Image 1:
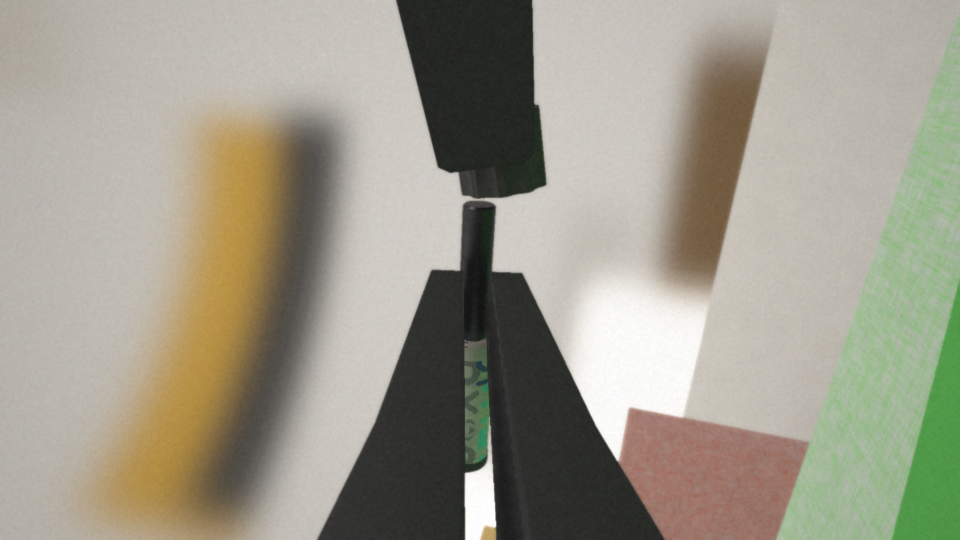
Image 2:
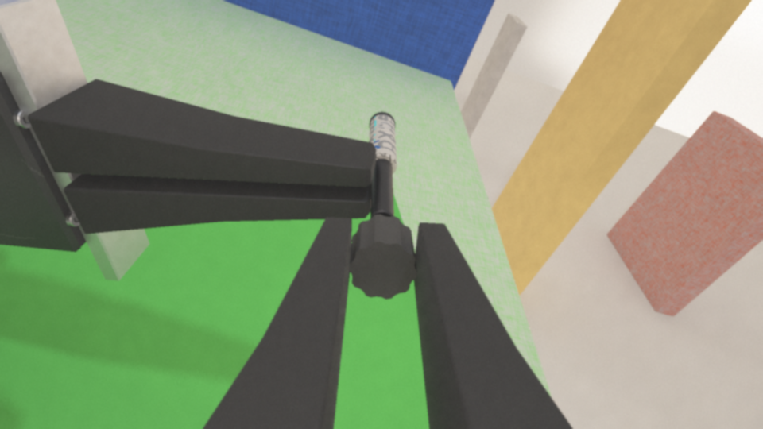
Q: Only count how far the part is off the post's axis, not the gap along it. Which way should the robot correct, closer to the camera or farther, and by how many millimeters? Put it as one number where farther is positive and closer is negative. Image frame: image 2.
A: -4.5 mm
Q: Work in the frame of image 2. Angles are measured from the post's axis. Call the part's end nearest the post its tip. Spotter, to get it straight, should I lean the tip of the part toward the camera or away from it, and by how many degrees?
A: Toward the camera, 11°
